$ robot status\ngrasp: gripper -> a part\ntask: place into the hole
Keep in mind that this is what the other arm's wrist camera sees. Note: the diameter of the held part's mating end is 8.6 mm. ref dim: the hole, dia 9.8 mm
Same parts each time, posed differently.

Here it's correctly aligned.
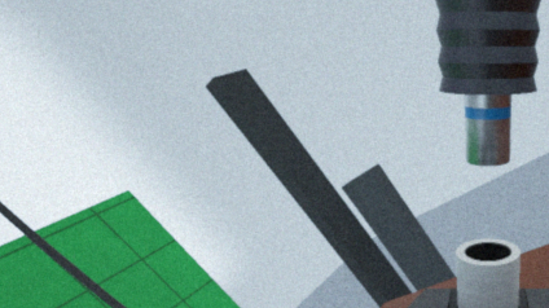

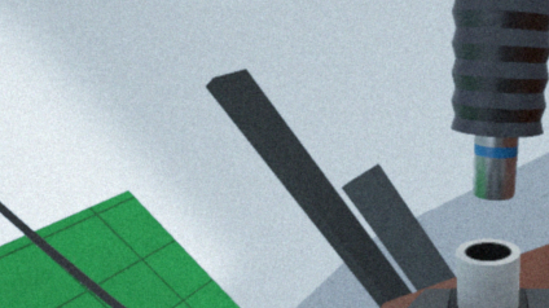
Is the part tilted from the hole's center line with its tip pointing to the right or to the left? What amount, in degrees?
left, 3°

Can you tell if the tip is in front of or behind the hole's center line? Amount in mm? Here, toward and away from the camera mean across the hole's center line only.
behind, 1 mm

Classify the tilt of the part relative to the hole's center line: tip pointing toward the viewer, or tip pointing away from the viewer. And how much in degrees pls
toward, 1°
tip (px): x=493, y=194
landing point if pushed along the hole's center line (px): x=493, y=249

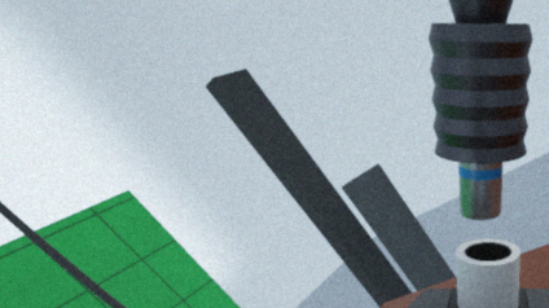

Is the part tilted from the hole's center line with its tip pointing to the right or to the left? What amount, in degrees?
left, 1°

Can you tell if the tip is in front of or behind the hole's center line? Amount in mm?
0 mm

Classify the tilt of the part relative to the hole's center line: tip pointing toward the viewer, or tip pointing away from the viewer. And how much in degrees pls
away, 3°
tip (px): x=480, y=212
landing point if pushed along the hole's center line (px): x=480, y=250

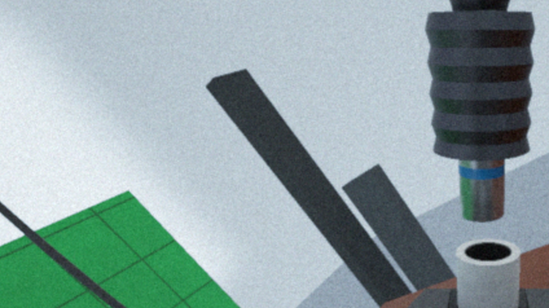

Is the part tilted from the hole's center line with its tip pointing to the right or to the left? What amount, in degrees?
0°

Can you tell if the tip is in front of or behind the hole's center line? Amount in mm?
in front, 4 mm

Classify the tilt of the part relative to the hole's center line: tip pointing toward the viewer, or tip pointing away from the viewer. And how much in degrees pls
away, 2°
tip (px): x=482, y=214
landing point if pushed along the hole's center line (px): x=482, y=259

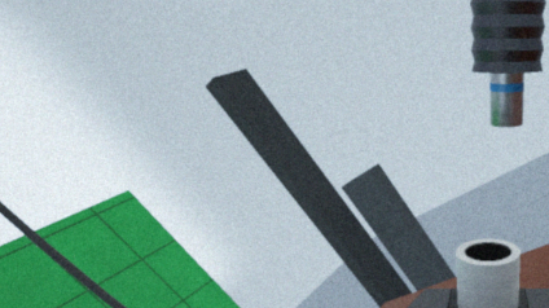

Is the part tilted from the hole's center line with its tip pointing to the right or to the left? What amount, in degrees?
0°

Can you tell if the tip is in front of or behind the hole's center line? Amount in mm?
behind, 35 mm

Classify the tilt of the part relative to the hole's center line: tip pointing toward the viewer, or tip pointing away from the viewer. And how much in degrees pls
away, 1°
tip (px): x=506, y=124
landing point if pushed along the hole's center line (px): x=505, y=201

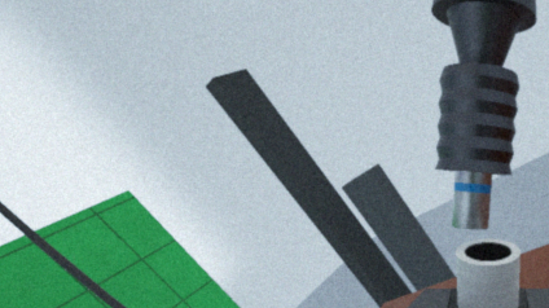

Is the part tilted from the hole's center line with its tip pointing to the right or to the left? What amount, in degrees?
left, 5°

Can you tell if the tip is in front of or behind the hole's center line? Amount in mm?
behind, 11 mm

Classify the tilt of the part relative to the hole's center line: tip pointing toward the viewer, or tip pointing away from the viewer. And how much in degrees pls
toward, 16°
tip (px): x=470, y=227
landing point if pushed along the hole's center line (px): x=470, y=233

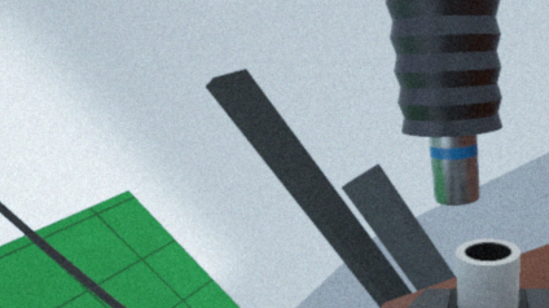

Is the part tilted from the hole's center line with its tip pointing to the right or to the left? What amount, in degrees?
right, 2°

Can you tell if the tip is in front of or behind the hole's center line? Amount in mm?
in front, 6 mm

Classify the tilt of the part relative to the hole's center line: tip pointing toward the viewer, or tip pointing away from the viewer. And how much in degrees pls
toward, 1°
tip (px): x=457, y=198
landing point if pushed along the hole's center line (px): x=459, y=263

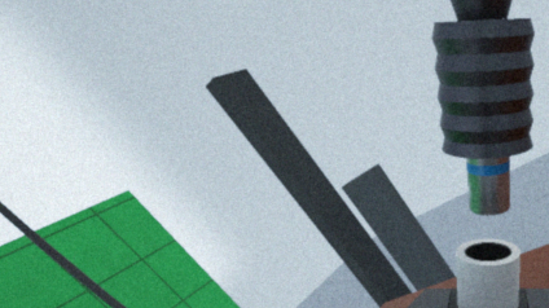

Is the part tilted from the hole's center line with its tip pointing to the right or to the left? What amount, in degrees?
right, 2°

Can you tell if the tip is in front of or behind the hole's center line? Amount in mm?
behind, 2 mm

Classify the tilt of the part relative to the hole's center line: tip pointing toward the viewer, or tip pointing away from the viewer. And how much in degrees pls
away, 3°
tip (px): x=489, y=208
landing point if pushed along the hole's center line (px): x=489, y=248
